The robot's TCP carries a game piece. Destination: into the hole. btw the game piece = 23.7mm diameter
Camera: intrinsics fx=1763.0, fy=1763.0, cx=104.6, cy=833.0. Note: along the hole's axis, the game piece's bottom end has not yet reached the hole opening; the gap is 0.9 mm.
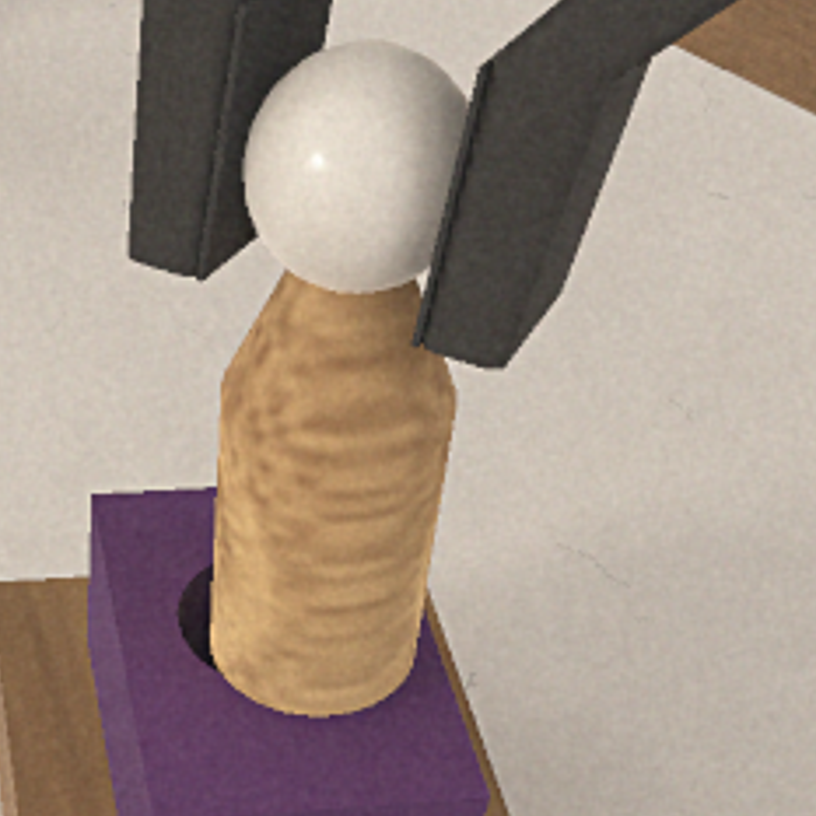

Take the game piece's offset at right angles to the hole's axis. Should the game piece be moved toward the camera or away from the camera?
away from the camera
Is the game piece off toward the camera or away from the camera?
toward the camera
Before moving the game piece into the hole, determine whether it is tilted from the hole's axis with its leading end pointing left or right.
right
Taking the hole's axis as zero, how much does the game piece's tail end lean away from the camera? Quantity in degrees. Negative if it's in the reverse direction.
-1.3
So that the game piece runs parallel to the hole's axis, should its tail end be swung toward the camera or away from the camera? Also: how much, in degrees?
1.3° away
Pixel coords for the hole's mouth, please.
[278, 618]
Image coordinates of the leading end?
[312, 643]
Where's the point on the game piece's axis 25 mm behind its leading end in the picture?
[329, 474]
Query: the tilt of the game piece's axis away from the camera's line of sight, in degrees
45.5
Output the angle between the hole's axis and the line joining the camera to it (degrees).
47.4
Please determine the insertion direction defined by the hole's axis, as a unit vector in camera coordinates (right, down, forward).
[-0.03, 0.64, 0.77]
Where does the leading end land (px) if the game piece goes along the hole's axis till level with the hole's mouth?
[311, 649]
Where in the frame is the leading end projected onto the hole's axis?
[279, 612]
